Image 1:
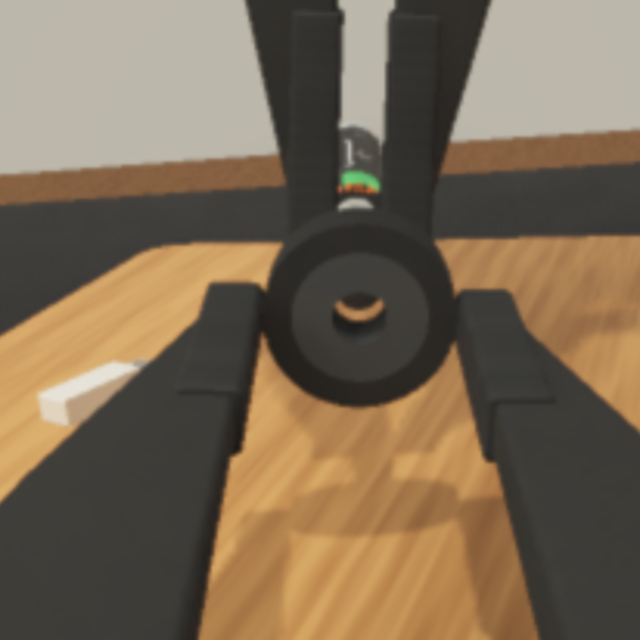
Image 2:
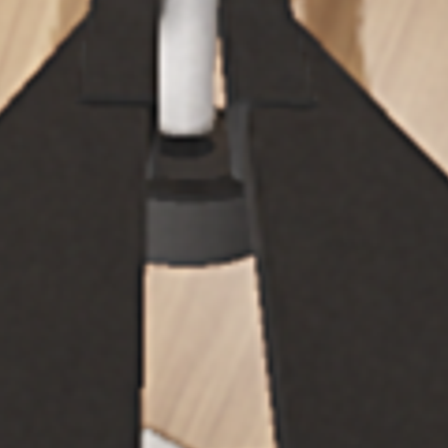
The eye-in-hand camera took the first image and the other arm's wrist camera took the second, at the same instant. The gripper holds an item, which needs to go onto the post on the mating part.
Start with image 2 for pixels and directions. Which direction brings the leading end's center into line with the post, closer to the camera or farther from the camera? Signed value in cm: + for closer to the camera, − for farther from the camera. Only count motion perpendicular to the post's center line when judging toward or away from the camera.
0.0
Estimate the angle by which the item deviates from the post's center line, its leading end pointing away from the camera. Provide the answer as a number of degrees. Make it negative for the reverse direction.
-1
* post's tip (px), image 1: (359, 288)
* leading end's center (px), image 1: (359, 295)
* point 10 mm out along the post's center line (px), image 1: (360, 310)
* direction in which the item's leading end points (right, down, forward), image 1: [0.02, -0.26, 0.97]
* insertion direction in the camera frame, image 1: [0.01, -0.25, 0.97]
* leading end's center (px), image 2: (183, 145)
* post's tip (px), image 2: (184, 122)
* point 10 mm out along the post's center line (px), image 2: (182, 194)
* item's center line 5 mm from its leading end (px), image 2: (182, 180)
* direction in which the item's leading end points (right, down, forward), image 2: [0.03, -0.96, -0.27]
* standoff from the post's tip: 0.3 cm
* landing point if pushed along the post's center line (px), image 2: (184, 122)
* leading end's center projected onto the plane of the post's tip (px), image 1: (359, 288)
